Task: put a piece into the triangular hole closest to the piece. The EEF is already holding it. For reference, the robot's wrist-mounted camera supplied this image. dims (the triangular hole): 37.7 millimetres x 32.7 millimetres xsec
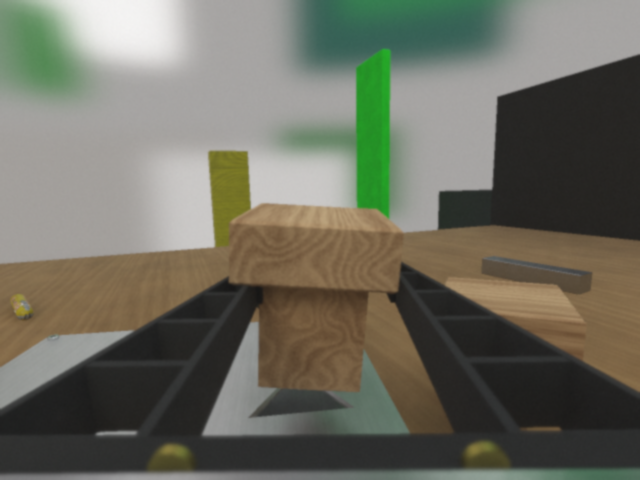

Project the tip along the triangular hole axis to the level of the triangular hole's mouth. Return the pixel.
(310, 404)
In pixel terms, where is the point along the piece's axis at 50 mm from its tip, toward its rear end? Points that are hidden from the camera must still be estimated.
(316, 250)
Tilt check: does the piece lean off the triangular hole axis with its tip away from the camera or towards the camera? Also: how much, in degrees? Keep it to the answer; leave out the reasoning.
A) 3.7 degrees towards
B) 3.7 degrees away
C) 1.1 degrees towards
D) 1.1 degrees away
B
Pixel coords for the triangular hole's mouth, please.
(300, 395)
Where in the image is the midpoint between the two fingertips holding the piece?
(325, 267)
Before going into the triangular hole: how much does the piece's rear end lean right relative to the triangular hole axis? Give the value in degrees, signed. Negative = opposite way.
4.2
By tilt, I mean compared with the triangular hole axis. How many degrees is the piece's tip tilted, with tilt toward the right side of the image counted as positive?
-4.2°
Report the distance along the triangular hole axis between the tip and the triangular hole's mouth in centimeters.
1.29 cm
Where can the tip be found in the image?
(310, 374)
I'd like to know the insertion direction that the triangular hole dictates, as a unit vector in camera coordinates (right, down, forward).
[0.02, 0.99, 0.17]
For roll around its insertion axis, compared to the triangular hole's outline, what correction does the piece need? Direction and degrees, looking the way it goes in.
Counterclockwise 7.5°
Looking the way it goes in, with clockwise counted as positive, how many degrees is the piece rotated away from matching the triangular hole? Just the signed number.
+7.5
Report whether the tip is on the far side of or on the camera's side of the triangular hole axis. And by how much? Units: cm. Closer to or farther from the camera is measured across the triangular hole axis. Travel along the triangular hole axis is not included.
Camera's side, 0.70 cm
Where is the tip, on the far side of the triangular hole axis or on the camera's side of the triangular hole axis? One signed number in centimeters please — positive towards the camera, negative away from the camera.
0.70
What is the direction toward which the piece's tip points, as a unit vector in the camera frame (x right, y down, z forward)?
[-0.06, 0.97, 0.23]
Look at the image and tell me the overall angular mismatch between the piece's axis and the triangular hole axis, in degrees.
5.6 degrees
